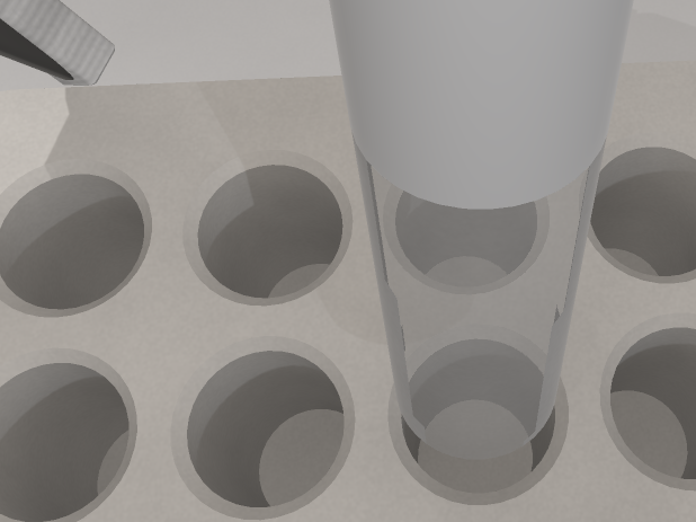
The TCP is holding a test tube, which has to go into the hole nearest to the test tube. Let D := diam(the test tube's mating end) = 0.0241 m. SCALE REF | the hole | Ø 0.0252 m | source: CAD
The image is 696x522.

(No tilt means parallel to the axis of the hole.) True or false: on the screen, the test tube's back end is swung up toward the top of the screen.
True

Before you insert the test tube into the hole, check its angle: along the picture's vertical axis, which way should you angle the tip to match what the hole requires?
Up

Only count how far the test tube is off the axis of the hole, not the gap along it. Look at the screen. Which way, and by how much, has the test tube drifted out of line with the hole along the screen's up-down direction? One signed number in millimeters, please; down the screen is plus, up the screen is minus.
-1.9 mm
